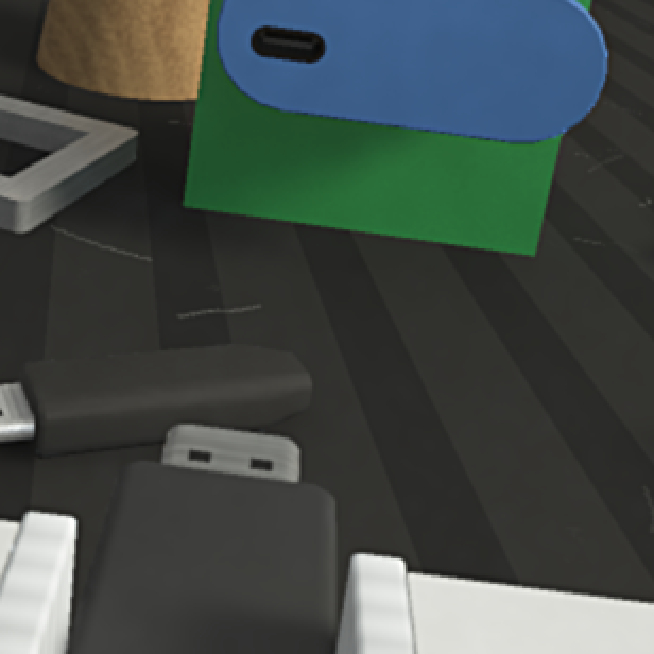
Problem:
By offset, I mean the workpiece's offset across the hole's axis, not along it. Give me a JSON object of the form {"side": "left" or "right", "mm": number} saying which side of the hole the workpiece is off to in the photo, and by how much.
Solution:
{"side": "left", "mm": 2}
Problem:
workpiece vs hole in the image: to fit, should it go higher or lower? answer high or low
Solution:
high
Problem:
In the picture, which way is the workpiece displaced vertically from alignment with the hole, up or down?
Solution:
Down
